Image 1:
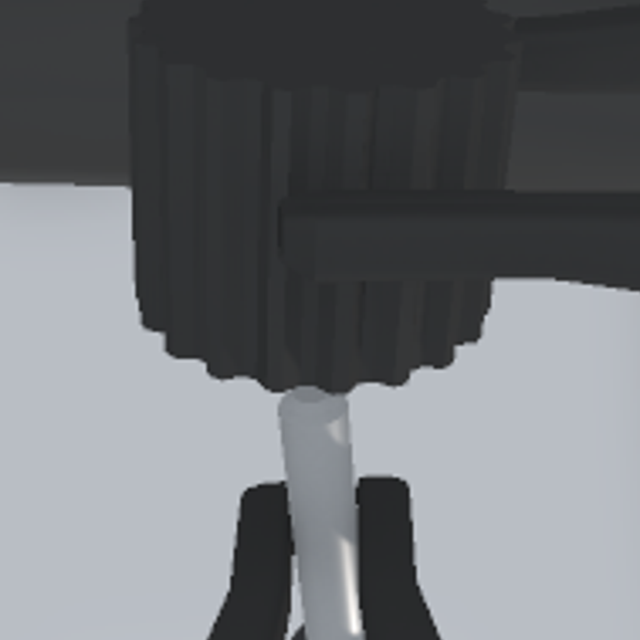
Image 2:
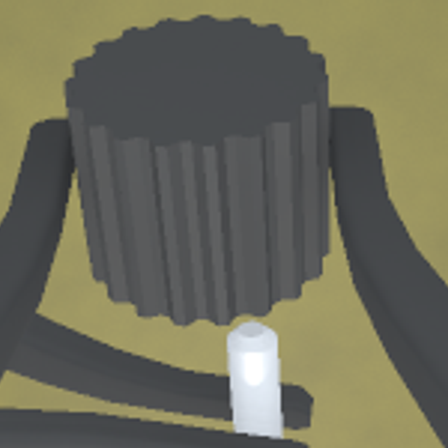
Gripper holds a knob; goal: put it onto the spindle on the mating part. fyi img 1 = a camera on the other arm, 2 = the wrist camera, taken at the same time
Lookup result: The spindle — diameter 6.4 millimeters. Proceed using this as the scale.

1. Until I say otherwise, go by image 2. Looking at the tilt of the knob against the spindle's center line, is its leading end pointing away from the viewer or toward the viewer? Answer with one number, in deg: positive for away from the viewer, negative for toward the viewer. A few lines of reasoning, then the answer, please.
Leading end at (209, 246)
20 mm back along its center line: (197, 103)
If it were straight, that would be at (197, 94)
The difference has a component of 8.1 px toward the viewer
At about 3.67 px/mm, that's 8.1 / 3.67 = 2.2 mm
Its tail end leans asin(2.2 / 20) = 6° that way, so its leading end points away from the viewer
Final answer: +6

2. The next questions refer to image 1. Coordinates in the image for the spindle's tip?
(311, 392)

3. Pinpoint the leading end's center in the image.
(312, 294)

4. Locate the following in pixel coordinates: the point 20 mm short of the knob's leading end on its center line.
(323, 65)

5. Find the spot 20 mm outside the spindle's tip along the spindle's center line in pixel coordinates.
(293, 194)

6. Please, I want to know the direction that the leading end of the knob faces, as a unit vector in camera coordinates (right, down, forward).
[-0.09, 0.78, 0.62]

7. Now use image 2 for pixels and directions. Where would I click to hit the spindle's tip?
(251, 329)

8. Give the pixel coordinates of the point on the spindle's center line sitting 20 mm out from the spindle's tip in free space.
(242, 190)

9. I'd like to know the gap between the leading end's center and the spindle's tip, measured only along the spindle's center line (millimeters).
12.9 mm

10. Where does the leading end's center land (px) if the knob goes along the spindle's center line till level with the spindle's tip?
(216, 334)

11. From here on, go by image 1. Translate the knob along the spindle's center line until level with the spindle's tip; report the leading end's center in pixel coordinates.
(324, 419)

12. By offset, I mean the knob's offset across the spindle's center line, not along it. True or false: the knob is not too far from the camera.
True

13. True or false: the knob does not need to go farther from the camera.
False
